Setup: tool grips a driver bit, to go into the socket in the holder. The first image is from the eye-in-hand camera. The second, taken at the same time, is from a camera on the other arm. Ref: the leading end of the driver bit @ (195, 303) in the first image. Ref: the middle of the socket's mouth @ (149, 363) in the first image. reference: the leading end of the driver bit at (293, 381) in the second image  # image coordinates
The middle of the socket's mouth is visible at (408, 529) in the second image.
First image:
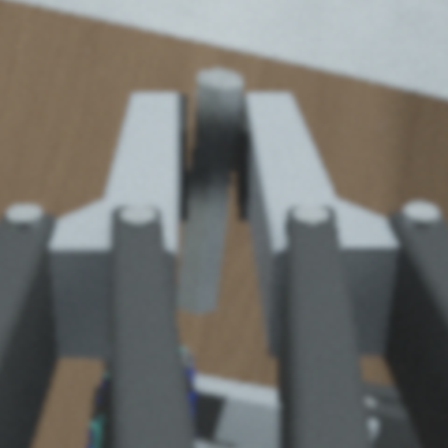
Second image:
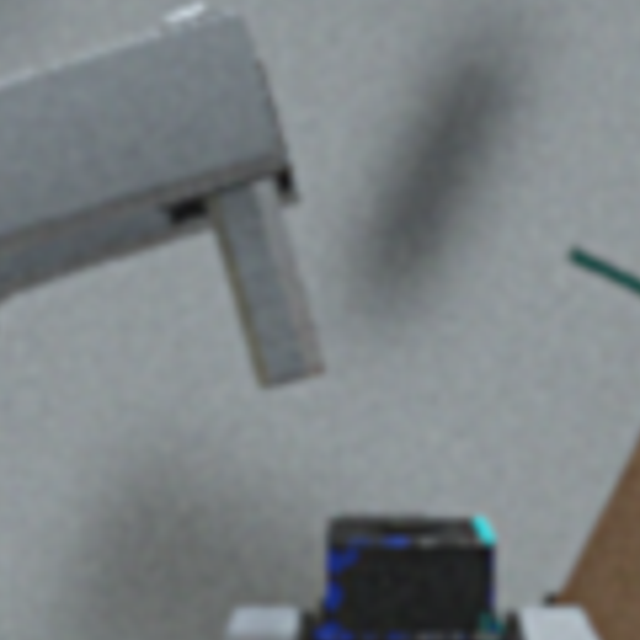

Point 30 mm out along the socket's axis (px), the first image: (166, 231)
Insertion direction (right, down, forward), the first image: [-0.13, 0.99, 0.09]
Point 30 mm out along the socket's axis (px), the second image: (410, 296)
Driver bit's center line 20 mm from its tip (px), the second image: (249, 225)
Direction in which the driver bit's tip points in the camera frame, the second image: [0.27, 0.95, 0.15]
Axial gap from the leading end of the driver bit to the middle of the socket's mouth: 20 mm
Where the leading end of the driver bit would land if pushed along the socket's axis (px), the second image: (294, 538)
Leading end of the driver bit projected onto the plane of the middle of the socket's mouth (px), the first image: (182, 393)

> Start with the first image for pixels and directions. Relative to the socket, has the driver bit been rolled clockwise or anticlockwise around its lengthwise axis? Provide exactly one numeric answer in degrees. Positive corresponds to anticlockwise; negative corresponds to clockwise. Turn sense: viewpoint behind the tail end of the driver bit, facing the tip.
-2

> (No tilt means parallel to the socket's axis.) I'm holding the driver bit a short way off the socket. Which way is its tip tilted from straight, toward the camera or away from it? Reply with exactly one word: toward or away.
away

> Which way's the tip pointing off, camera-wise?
Away from the camera.

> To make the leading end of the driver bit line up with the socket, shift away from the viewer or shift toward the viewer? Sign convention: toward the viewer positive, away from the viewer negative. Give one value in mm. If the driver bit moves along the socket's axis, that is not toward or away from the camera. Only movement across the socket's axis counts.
-14

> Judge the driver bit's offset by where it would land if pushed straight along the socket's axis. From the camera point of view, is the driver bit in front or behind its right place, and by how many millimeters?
In front, 14 mm

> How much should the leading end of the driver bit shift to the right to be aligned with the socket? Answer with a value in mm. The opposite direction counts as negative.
-8

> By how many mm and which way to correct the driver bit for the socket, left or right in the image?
8 mm left

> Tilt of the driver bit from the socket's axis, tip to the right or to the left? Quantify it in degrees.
2° right

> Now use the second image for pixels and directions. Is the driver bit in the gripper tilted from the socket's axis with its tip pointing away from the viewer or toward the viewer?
Toward

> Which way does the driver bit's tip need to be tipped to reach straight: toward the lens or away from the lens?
Away from the lens, by 3°.
